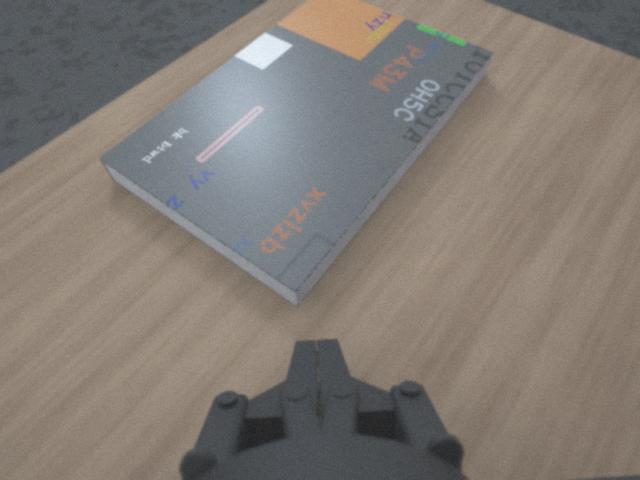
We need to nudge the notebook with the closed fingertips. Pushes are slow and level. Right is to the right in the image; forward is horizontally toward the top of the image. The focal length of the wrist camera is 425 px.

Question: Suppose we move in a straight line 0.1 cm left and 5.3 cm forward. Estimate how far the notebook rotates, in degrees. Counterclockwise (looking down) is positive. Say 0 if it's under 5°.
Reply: -12
